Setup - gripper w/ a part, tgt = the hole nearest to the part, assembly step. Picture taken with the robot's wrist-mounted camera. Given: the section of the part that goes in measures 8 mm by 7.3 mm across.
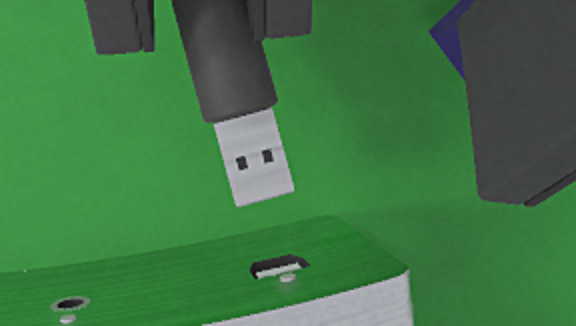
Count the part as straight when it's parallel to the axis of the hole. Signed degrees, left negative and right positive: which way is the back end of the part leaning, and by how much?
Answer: -6°

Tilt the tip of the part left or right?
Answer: Left

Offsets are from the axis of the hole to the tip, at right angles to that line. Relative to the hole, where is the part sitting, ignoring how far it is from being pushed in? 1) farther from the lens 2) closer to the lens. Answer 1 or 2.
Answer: 2

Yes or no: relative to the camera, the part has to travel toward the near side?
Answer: No

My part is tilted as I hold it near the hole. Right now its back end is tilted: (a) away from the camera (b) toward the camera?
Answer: a
